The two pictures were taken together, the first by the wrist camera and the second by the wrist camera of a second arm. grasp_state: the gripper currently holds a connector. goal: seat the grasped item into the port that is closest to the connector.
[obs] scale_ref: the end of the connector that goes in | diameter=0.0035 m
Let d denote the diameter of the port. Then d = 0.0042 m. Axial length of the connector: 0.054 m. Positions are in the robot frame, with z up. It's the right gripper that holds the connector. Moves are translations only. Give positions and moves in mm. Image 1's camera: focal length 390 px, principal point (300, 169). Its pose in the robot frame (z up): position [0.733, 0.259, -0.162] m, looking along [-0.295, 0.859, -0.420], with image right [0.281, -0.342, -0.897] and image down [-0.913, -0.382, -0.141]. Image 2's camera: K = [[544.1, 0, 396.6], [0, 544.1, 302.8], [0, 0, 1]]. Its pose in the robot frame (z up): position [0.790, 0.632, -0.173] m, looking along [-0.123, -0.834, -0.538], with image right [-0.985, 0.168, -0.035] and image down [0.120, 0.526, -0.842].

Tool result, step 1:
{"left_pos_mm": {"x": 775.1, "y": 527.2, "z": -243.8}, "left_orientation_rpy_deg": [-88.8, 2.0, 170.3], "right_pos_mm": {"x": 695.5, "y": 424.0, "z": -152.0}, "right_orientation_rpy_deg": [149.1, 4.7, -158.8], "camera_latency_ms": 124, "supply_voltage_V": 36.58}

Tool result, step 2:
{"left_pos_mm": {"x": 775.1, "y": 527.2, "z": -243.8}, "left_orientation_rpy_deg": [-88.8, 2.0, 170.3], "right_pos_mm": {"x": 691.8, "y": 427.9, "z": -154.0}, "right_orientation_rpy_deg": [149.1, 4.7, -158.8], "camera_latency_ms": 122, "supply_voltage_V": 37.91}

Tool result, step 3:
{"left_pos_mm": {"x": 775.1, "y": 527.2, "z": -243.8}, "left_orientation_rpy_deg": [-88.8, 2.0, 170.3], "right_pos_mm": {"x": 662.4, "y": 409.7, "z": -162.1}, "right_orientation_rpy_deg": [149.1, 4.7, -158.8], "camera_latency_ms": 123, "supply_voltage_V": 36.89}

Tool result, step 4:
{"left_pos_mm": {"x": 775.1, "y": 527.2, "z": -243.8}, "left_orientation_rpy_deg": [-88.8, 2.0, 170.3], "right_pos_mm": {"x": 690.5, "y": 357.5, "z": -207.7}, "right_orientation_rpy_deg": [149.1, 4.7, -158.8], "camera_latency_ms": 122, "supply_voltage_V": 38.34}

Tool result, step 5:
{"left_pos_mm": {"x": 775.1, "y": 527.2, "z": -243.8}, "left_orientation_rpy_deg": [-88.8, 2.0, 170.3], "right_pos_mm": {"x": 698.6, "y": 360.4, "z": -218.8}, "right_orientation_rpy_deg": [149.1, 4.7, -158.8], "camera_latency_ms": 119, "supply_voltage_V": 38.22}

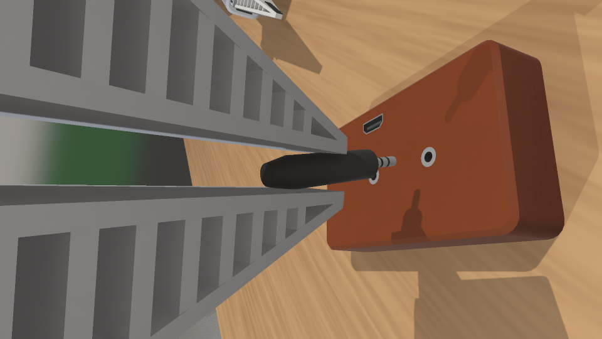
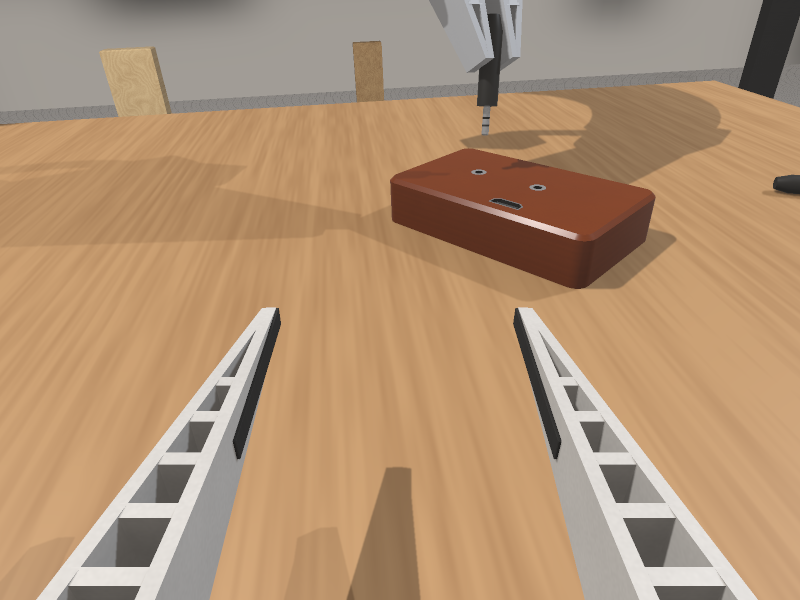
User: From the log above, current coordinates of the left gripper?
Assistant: {"x": 775.1, "y": 527.2, "z": -243.8}
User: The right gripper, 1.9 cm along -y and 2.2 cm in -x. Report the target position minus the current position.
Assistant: {"x": -22.0, "y": -19.0, "z": 0.0}
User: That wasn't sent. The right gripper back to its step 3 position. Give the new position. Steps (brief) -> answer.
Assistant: Now at {"x": 698.6, "y": 360.4, "z": -218.8}
Move by {"x": -36.2, "y": 49.3, "z": 56.7}
x: 698.6 - 36.2 = 662.4
y: 360.4 + 49.3 = 409.7
z: -218.8 + 56.7 = -162.1
Answer: {"x": 662.4, "y": 409.7, "z": -162.1}
